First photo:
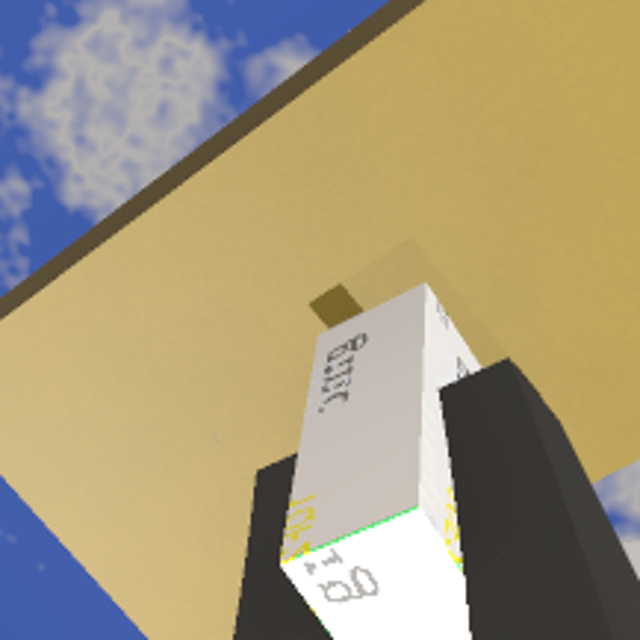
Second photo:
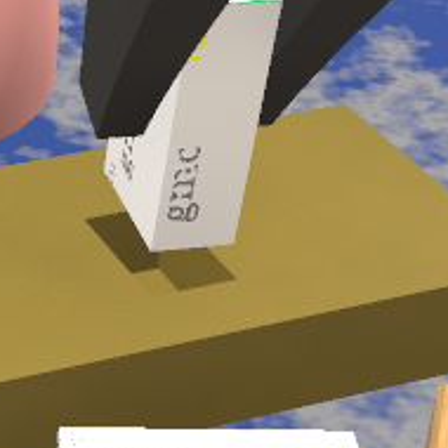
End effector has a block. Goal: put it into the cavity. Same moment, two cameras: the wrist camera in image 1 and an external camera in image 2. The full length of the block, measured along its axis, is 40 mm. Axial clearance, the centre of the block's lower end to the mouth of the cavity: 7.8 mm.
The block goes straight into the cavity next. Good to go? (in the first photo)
No. Swing the block's rear end 3° left, pivoting on its leading end. Turn it 7° counterclockwise, as seen from its rear end. Move the block 1 mm left and 1 mm to the near side. Then slide it straight in.
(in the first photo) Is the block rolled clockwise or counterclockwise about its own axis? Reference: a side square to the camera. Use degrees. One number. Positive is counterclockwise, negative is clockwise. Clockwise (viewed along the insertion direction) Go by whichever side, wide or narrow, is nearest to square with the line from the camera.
31
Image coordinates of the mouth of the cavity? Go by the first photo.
(423, 349)
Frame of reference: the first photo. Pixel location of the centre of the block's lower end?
(424, 388)
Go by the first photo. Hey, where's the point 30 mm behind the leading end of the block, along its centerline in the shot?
(419, 562)
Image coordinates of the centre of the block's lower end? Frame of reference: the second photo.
(167, 207)
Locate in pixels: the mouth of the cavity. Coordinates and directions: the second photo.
(158, 248)
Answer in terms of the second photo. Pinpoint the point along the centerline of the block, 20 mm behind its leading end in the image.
(187, 89)
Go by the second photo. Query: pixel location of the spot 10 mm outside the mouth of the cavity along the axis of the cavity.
(164, 191)
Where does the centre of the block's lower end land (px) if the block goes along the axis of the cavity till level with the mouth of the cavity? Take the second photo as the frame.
(162, 251)
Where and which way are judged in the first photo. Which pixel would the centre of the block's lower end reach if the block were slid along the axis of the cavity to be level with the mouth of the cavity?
(429, 355)
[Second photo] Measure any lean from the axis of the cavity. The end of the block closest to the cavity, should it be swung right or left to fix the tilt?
It should be swung right.
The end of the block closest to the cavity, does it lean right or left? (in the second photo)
It leans left.
